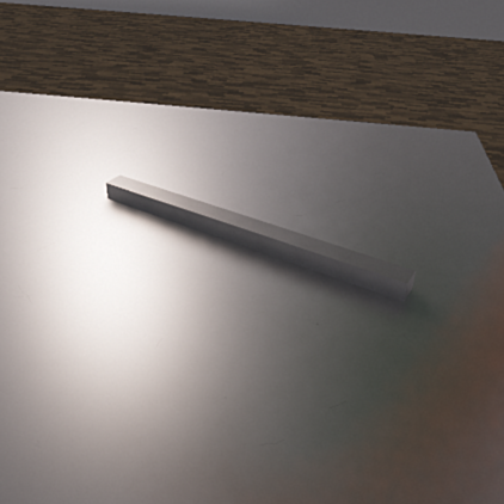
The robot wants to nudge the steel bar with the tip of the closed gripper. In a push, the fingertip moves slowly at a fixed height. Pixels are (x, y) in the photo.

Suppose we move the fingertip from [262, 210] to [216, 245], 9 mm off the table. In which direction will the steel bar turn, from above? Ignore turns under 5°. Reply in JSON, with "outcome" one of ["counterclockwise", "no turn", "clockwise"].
{"outcome": "counterclockwise"}
